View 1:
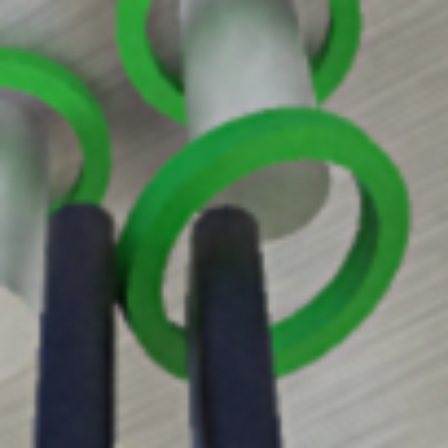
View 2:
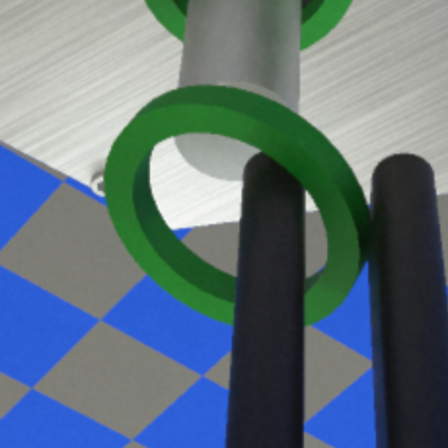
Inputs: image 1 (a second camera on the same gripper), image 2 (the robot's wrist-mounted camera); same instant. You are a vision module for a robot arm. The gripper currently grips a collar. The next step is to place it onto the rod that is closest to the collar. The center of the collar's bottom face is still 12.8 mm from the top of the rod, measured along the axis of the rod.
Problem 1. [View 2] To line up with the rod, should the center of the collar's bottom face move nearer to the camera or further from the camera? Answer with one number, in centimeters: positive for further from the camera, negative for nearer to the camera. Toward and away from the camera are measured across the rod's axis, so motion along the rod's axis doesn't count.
-0.1
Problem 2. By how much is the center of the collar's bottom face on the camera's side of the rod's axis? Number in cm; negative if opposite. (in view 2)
-0.1
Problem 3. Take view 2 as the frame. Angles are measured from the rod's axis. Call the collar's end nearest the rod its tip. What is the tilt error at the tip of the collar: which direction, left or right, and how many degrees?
Right, 22°
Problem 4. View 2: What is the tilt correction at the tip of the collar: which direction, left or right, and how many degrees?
Left, 22°
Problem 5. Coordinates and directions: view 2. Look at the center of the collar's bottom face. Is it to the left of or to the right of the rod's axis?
right
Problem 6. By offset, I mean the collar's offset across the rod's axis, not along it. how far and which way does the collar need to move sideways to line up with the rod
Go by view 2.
2 mm left
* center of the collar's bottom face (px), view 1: (255, 240)
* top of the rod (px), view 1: (260, 184)
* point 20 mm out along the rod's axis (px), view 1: (273, 283)
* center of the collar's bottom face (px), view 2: (243, 200)
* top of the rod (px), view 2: (235, 132)
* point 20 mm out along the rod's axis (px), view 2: (228, 235)
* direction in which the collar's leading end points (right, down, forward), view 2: [0.37, -0.54, 0.75]
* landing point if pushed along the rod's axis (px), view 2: (247, 137)
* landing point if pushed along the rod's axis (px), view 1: (248, 178)
